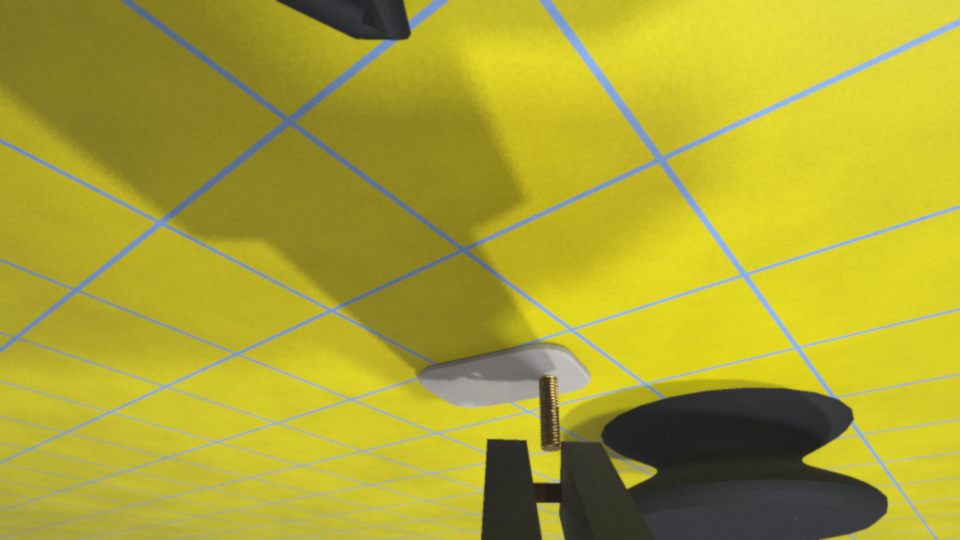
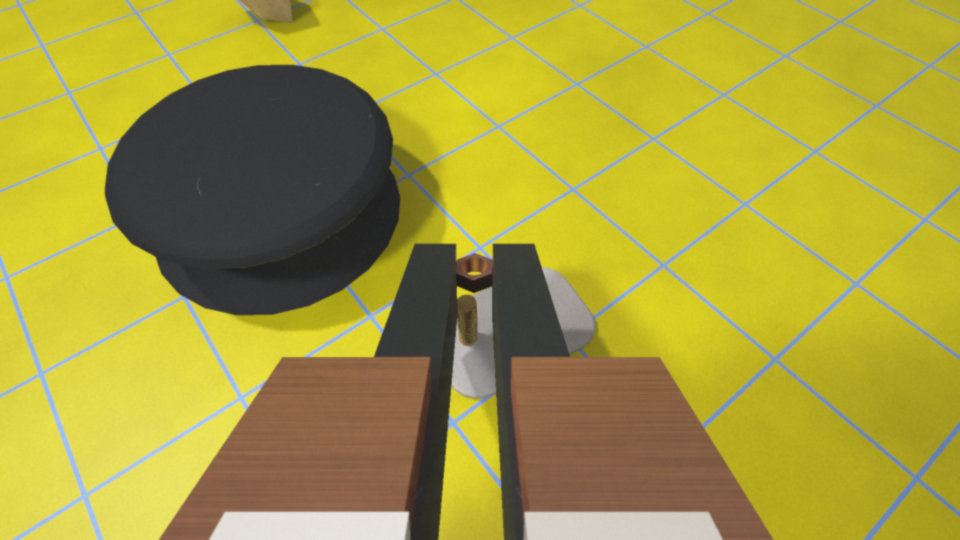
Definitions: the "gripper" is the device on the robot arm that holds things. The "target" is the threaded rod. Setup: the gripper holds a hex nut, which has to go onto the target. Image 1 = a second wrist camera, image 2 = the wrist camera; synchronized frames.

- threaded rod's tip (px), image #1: x=550, y=449
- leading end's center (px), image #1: x=543, y=482
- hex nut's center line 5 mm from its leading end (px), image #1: x=543, y=501
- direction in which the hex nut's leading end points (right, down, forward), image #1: [0.01, -0.94, 0.34]
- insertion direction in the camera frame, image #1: [0.03, -0.83, 0.56]
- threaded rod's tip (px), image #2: x=466, y=302
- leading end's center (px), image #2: x=474, y=280
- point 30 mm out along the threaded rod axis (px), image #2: x=463, y=237
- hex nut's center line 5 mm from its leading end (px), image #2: x=474, y=266
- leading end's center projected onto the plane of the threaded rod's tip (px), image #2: x=475, y=297
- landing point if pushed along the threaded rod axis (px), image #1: x=542, y=450

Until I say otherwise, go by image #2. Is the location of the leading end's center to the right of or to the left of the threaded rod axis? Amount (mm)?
right, 2.5 mm

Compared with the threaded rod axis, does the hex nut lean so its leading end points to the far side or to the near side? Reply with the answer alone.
near side

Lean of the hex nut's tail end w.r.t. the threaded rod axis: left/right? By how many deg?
left, 0.4°

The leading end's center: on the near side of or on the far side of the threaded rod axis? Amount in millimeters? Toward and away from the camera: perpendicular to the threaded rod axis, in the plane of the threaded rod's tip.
far side, 1.5 mm
